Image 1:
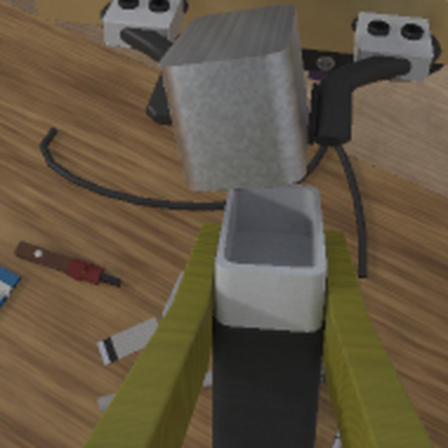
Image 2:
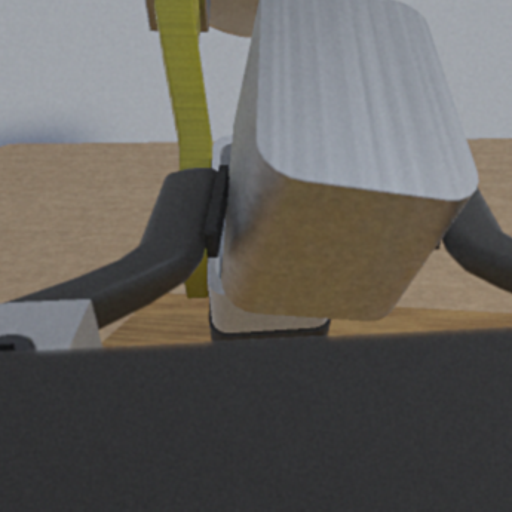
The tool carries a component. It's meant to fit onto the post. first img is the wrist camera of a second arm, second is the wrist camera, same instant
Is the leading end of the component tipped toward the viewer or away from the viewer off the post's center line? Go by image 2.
Toward
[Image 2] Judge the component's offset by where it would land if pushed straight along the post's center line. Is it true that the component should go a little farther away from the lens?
Yes
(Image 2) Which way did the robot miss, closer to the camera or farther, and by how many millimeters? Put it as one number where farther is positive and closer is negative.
-9.1 mm
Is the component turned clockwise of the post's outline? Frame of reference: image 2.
Yes.
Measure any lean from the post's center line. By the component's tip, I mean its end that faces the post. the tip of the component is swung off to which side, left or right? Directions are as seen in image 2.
left
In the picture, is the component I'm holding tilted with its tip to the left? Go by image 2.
Yes
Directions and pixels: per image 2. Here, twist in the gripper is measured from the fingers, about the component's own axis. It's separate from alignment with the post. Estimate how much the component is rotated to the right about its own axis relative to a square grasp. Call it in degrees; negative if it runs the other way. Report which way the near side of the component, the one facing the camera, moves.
0
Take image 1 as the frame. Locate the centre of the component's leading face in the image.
[252, 146]
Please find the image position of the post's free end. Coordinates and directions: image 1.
[272, 222]
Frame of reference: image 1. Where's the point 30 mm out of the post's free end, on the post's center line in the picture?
[278, 85]
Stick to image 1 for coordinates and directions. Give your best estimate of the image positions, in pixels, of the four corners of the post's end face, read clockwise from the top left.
[230, 180], [318, 185], [327, 276], [214, 268]
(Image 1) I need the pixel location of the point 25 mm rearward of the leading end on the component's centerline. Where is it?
[233, 34]
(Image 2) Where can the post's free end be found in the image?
[270, 204]
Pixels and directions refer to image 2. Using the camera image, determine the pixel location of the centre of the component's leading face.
[307, 203]
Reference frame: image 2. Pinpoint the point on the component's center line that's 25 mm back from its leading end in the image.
[357, 72]
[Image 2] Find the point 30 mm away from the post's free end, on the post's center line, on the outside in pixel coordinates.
[274, 70]
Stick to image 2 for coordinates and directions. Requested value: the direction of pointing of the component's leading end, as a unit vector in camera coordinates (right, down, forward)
[-0.28, 0.68, 0.68]
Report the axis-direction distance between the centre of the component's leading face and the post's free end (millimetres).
12.7 mm
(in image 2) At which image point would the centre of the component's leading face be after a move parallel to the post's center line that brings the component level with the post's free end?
[302, 250]
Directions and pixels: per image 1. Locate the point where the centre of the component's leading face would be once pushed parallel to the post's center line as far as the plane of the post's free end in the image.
[251, 197]
